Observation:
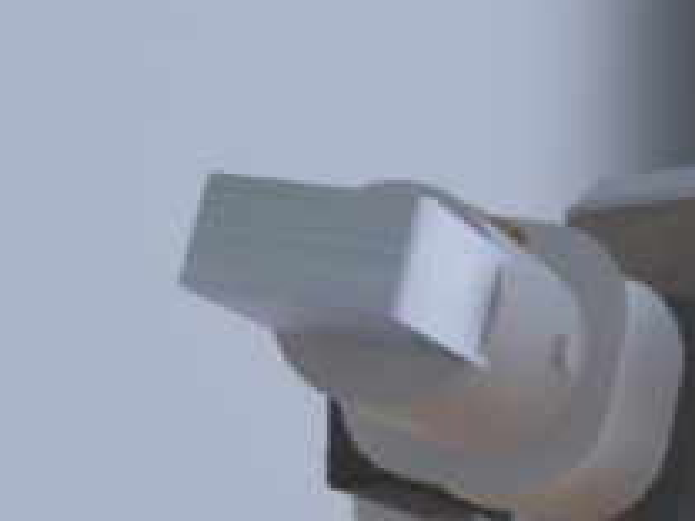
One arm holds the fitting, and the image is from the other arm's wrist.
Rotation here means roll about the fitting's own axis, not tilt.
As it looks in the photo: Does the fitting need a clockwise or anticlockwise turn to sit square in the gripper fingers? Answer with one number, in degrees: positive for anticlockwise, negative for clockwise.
14.8
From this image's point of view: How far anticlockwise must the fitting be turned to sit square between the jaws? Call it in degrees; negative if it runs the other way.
14.8
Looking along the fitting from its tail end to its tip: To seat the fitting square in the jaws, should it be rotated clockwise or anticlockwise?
Clockwise
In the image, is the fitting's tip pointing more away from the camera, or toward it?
Toward
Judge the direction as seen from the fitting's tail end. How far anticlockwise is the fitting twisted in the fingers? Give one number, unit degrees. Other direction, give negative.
14.8
